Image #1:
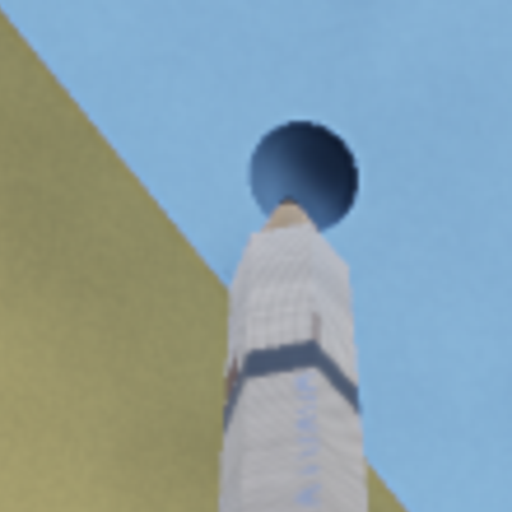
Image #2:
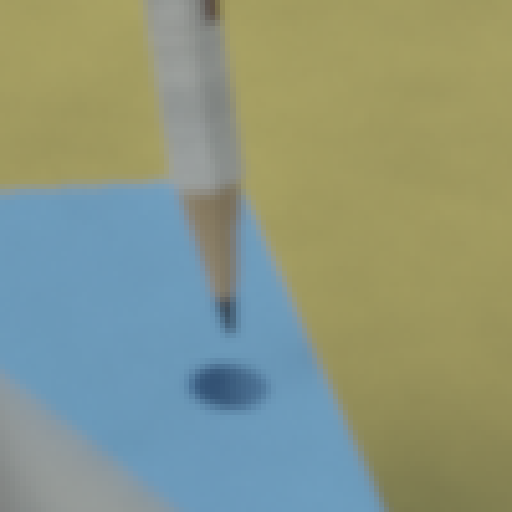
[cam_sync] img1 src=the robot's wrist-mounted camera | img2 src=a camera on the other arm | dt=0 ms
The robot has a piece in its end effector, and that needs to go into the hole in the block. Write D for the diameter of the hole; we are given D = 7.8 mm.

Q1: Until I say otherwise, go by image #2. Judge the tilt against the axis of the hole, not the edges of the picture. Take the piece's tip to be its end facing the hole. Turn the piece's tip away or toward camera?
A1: away

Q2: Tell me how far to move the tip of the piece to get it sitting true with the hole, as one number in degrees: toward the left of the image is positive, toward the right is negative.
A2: 12°

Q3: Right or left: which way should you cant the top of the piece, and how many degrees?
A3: Right, 12 degrees

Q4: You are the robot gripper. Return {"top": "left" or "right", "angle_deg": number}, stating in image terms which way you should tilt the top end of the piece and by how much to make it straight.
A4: {"top": "right", "angle_deg": 12}

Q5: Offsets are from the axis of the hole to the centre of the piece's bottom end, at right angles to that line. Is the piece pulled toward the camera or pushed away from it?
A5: pushed

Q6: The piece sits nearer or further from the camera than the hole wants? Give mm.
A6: Further, 0.7 mm.
